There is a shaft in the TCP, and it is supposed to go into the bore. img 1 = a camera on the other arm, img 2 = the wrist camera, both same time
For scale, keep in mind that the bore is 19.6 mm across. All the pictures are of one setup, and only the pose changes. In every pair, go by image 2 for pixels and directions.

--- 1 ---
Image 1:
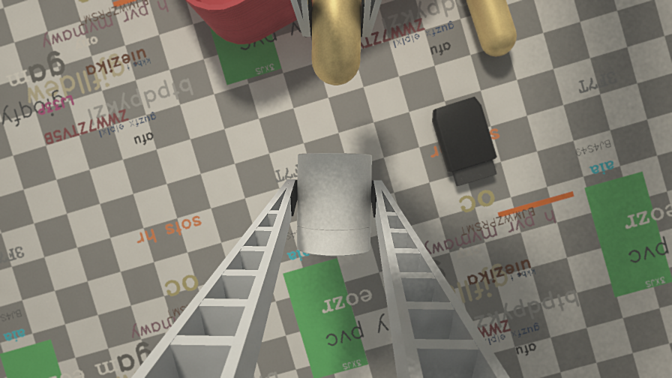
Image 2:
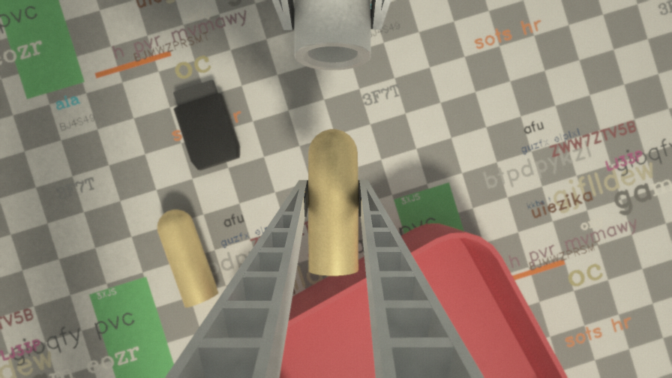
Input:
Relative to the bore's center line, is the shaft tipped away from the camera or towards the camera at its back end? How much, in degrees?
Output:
0 degrees
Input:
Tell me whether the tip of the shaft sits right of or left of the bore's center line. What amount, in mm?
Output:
0.0 mm
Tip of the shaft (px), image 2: (332,129)
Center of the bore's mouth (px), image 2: (332,58)

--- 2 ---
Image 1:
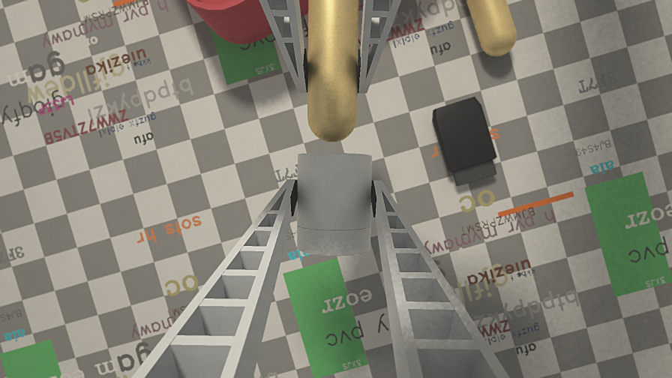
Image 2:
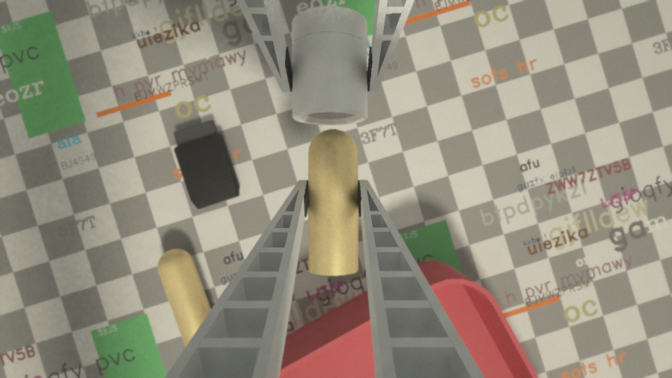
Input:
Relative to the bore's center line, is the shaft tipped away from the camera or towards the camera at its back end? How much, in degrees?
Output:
0 degrees
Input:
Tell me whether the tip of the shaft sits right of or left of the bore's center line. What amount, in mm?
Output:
Right, 1.1 mm
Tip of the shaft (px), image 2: (332,129)
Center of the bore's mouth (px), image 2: (330,118)

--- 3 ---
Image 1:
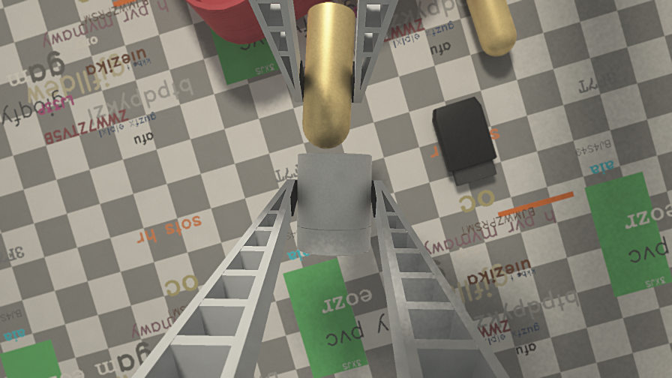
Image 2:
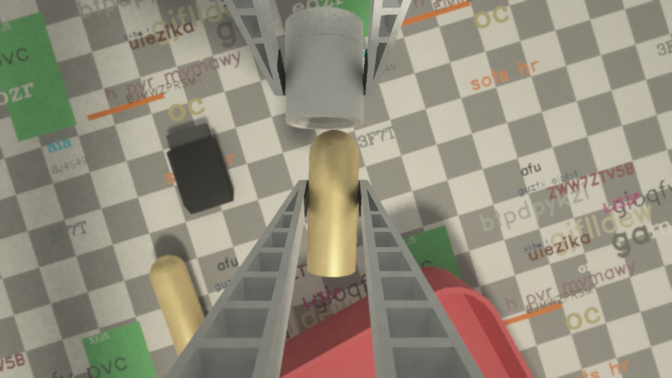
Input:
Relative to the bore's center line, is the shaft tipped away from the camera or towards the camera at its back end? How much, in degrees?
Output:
Away, 5 degrees
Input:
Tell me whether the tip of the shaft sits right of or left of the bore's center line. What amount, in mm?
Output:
Right, 3.9 mm
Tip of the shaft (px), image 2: (334,130)
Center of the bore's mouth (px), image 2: (324,123)

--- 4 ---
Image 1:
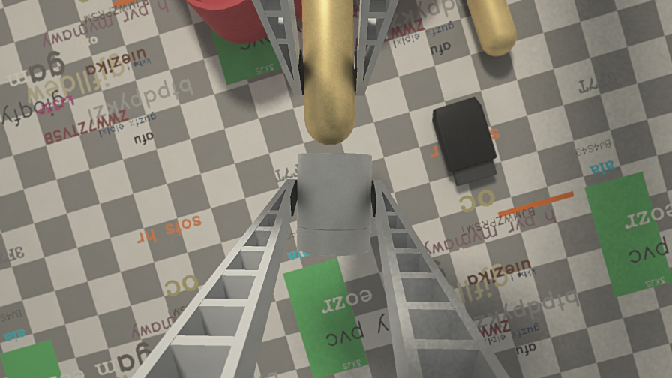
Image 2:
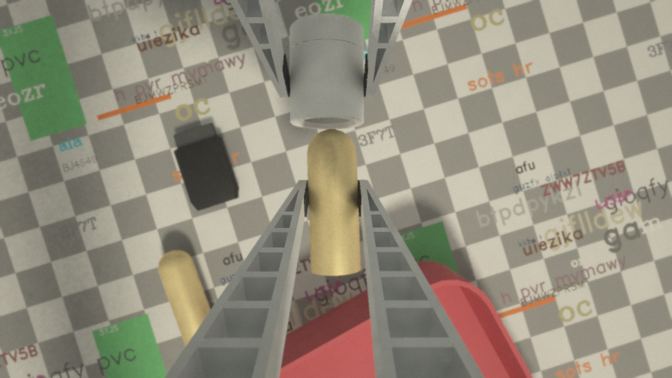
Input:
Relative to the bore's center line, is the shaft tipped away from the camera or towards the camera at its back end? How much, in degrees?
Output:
0 degrees
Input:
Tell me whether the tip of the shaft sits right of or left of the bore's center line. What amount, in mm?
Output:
Right, 1.5 mm
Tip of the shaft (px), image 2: (330,129)
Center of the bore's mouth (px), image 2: (327,123)
